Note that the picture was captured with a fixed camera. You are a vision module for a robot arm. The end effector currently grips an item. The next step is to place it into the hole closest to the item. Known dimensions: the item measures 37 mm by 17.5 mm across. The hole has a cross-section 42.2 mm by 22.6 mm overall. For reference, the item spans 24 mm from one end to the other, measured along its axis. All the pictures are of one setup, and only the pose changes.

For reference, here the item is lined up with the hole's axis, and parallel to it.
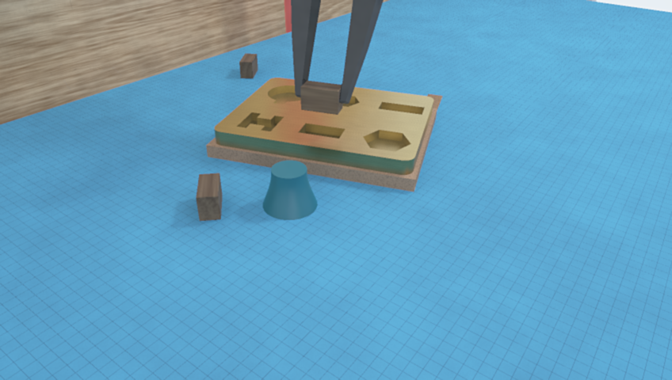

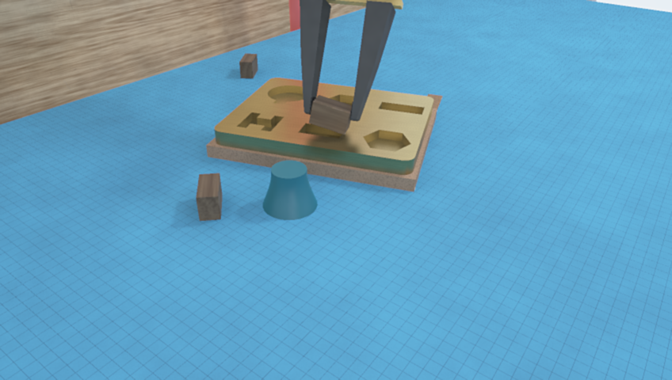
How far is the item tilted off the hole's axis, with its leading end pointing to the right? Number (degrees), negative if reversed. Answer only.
-10

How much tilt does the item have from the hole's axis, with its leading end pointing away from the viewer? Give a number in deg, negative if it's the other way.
3

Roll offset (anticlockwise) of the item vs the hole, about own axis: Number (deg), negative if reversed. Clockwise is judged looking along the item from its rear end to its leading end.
0
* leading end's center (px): (329, 125)

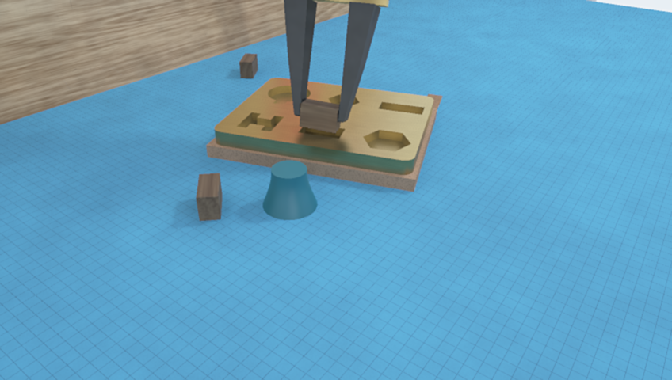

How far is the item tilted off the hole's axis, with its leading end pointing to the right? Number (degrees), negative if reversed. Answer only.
-5

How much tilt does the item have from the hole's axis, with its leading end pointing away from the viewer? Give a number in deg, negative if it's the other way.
-5

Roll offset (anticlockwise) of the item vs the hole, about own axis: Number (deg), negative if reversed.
0
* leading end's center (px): (319, 127)

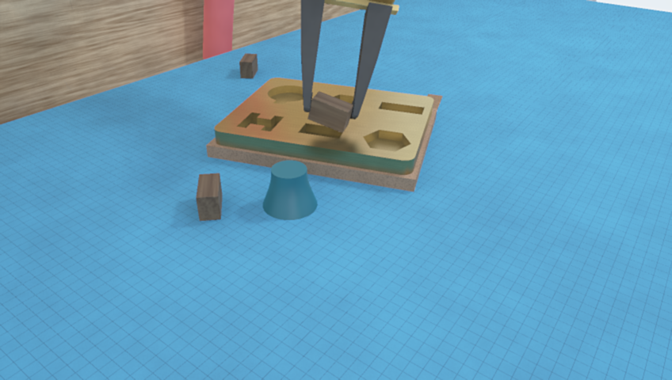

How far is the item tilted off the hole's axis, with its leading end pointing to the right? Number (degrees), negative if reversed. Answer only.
-12

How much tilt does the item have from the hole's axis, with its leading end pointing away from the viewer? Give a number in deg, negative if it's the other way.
7

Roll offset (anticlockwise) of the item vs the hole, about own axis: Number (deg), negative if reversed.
-2
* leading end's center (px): (327, 122)

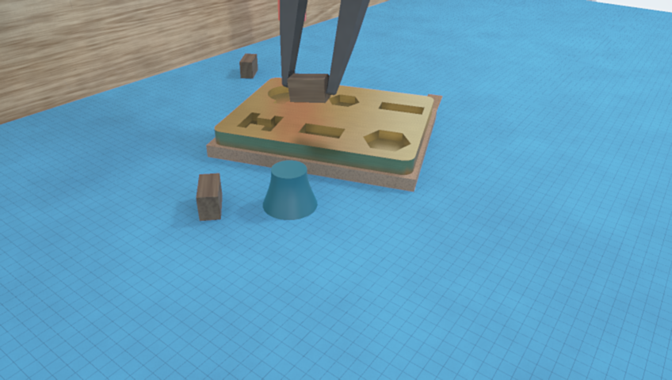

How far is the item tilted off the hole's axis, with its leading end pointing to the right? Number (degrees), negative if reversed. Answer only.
6

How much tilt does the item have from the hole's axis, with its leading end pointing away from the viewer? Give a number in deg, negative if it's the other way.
-2

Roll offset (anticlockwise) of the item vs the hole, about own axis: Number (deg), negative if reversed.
0
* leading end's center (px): (310, 99)

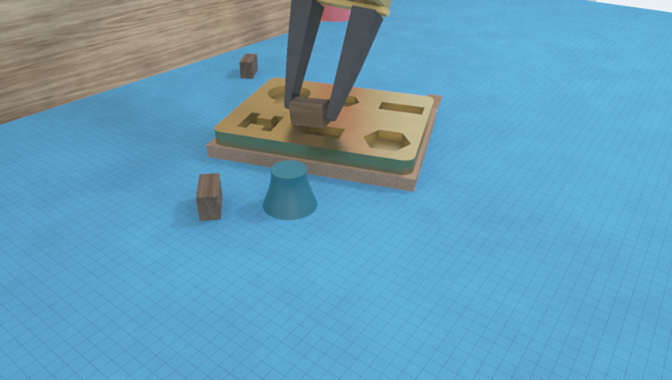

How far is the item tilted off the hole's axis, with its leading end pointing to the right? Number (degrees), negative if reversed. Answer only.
6

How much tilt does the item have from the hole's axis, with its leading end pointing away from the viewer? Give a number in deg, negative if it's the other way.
-2

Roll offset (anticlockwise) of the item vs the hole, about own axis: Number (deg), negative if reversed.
-9
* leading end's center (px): (311, 123)

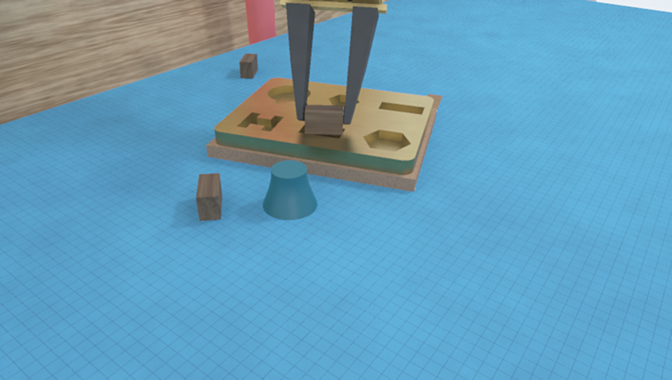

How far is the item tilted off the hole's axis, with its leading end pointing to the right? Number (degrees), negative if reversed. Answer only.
0

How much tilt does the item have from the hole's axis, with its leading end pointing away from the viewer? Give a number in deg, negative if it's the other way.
0

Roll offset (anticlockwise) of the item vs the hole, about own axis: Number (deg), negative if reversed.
15
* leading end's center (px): (324, 130)

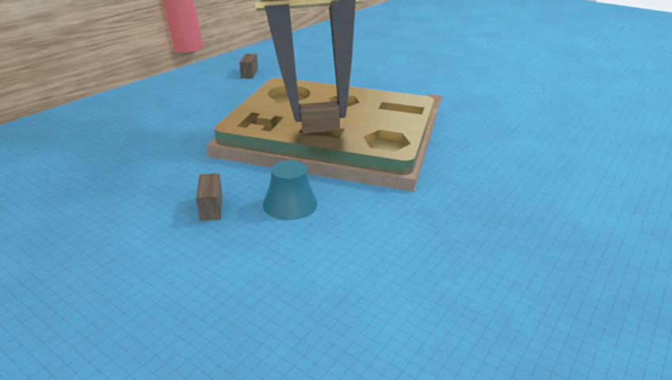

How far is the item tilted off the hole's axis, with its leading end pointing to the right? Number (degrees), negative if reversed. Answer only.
4

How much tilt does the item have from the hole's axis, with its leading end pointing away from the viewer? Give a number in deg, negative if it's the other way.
2

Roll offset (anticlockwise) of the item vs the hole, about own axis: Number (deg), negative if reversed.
23
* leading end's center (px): (320, 128)
